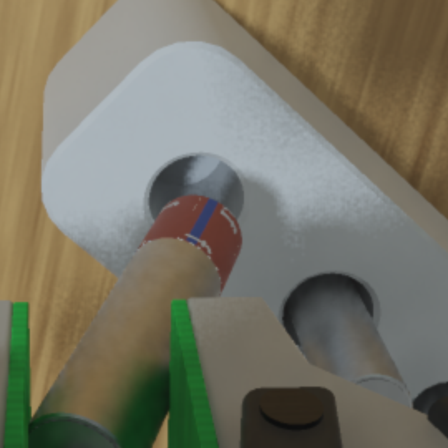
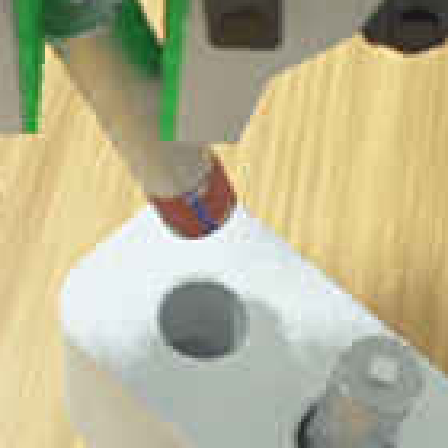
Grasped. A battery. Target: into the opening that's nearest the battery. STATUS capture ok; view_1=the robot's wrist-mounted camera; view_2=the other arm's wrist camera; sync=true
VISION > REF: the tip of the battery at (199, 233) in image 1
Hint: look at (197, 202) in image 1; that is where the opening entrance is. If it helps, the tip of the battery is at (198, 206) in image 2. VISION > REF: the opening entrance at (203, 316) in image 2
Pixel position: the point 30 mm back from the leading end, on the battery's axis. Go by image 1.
(123, 375)
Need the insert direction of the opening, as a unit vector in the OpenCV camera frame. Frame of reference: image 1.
[-0.03, -0.35, 0.94]
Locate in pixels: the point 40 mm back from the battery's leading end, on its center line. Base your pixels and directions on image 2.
(92, 19)
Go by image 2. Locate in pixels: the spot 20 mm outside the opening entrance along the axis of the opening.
(216, 247)
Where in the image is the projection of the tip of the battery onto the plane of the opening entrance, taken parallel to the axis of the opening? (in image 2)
(187, 282)
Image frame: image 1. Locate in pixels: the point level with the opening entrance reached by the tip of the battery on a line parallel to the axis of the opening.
(180, 165)
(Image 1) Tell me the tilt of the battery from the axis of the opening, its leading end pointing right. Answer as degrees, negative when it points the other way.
20.4
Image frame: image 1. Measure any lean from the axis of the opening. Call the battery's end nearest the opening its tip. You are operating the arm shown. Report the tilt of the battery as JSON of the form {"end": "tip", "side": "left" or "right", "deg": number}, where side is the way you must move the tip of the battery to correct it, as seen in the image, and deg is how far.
{"end": "tip", "side": "left", "deg": 20.4}
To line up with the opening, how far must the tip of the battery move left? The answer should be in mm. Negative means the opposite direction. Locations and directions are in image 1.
-1
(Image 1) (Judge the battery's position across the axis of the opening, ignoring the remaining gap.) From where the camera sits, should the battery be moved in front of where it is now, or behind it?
behind
